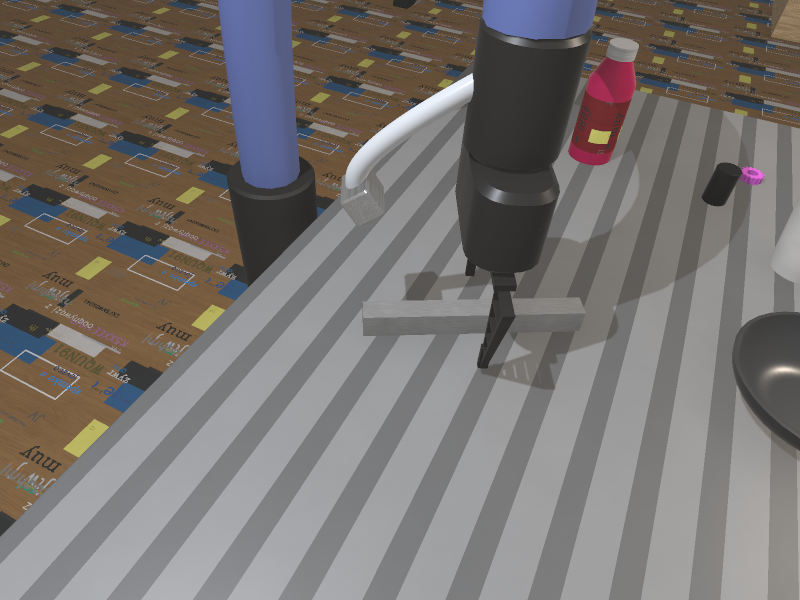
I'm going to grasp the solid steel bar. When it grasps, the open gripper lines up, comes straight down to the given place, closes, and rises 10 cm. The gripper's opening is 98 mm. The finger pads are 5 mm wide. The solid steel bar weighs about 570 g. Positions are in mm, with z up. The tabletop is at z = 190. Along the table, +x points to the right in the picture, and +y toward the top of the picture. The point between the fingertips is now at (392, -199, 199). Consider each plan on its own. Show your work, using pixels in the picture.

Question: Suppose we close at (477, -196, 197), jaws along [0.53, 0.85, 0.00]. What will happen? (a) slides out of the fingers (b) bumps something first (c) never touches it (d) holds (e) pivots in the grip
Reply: Open fingertips: (553, 357) and (593, 286)
Their height above the table: 7 mm
Way in: clear.
The fingers overlap it by 15 mm from their tips.
They meet a corner or a slope.
That's too steep for friction to hold.
Answer: a

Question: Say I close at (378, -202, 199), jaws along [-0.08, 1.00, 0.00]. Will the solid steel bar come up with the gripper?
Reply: Open fingertips: (449, 278) and (468, 365)
Their height above the table: 9 mm
Way in: clear.
The fingers overlap it by 13 mm from their tips.
Width at the pads: 18 mm
Once gripped, the pads press on it head-on.
Weight: about 570 g
Center of mass: (472, 316), 12 mm horizontally from the middle of where it's gripped
The pads can hold that.
Answer: Yes
